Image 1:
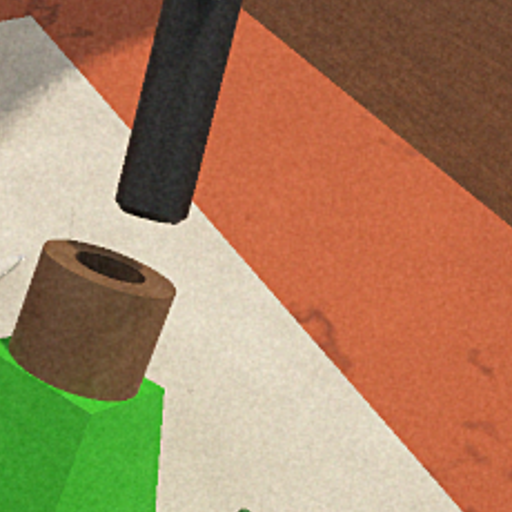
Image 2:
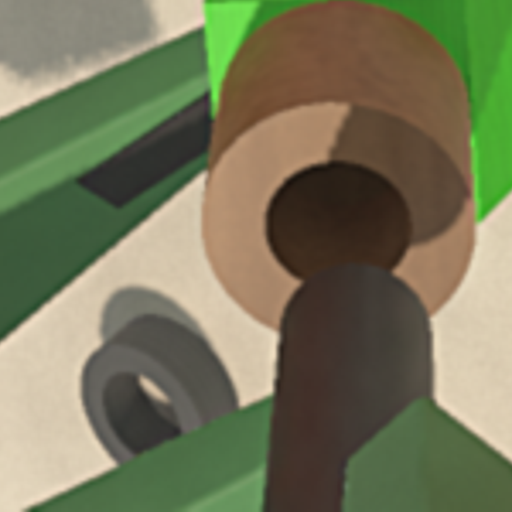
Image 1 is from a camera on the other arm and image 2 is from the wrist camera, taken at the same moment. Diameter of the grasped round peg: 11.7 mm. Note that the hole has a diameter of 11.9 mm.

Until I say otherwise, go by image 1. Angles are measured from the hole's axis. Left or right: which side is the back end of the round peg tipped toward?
Left
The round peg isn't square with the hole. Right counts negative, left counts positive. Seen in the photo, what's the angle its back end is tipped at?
6°
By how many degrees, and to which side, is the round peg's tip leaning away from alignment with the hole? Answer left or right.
6 degrees, right
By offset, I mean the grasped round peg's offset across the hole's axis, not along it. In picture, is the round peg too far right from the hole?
Yes
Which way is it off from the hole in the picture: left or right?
Right
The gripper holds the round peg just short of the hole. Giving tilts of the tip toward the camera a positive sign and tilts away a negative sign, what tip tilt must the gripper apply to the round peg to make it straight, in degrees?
-4°
